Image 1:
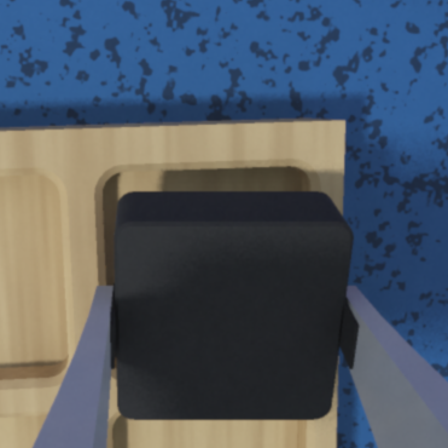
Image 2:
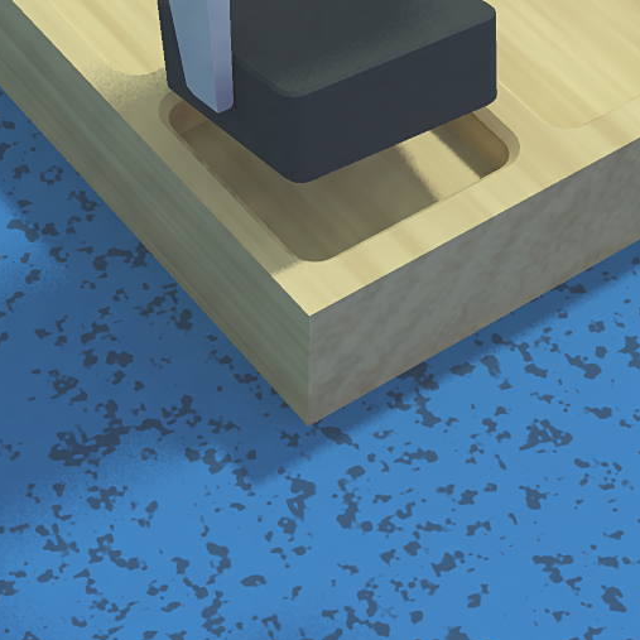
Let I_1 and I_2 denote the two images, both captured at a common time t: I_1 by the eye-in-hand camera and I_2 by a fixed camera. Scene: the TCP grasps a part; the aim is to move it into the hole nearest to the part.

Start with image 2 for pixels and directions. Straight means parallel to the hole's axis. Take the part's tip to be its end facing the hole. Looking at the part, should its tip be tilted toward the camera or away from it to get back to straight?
away

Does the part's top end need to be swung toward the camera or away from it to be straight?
The top end needs to be swung toward the camera.

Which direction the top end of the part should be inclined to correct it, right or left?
It should be inclined to the right.

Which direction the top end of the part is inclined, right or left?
It is inclined to the left.

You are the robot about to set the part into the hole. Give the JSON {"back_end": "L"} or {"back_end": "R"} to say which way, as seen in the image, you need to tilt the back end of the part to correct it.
{"back_end": "R"}

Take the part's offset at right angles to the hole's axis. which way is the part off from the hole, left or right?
left

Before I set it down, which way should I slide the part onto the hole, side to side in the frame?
Right

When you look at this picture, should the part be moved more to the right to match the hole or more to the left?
right
